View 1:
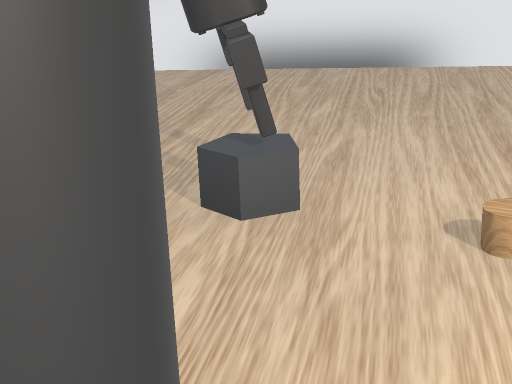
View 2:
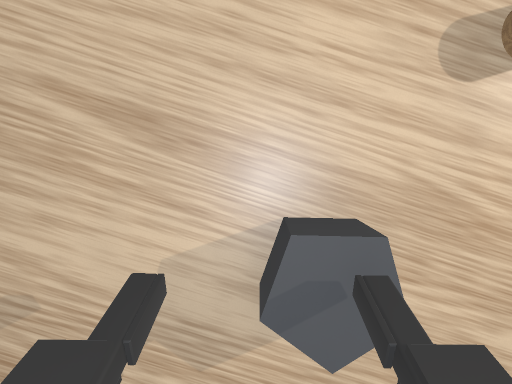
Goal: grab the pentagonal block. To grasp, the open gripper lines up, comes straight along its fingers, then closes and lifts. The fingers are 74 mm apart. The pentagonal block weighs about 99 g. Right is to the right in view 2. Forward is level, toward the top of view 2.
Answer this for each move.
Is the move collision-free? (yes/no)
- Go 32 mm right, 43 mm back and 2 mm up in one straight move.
yes
